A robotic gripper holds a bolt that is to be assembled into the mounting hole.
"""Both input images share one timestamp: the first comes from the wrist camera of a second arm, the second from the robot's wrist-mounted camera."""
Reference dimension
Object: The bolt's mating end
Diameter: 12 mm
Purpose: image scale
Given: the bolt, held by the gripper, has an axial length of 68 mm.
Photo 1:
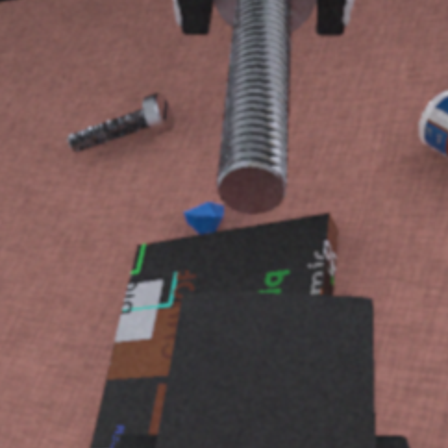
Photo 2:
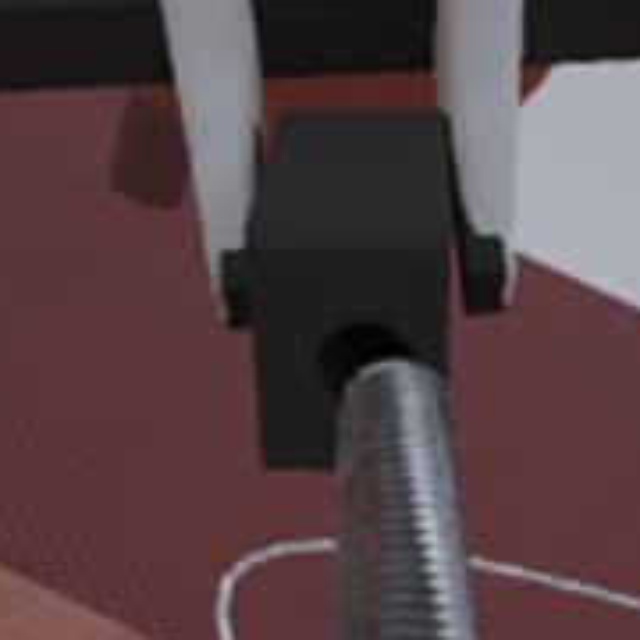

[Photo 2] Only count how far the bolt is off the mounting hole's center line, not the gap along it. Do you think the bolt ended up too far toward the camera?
Yes
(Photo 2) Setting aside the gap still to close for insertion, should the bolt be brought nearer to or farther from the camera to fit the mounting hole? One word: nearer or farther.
farther
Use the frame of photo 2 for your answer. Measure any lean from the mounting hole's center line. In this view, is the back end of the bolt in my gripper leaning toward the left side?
No
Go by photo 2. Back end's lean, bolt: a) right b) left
a
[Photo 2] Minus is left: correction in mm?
-4 mm
